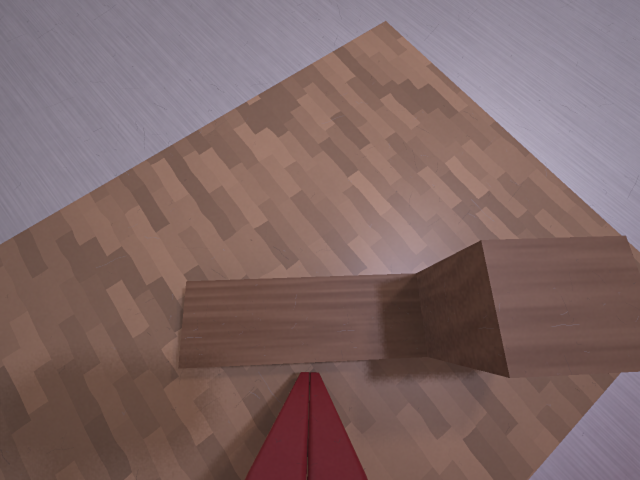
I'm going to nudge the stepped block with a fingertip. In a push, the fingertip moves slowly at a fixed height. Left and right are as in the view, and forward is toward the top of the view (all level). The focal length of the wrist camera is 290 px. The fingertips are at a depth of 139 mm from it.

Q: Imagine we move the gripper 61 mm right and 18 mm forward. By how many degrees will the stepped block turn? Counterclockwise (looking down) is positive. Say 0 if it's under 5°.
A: 0

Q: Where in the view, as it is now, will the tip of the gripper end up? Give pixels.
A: [431, 339]

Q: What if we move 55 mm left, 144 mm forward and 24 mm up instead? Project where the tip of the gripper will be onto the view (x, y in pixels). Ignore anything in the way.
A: [210, 94]
